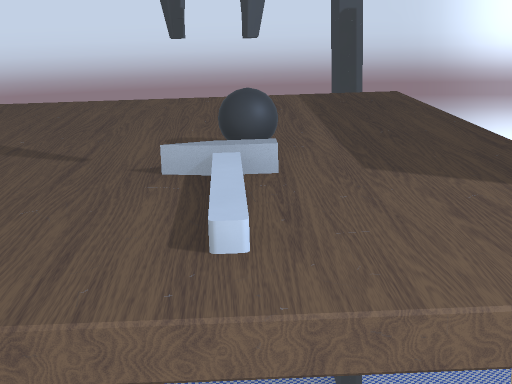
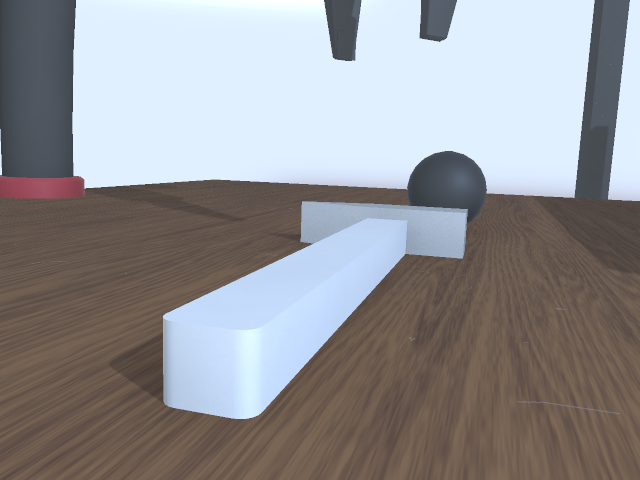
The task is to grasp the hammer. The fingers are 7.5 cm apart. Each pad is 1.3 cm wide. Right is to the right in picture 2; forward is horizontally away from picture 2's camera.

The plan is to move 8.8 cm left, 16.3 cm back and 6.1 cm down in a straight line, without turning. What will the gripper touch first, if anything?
Nothing
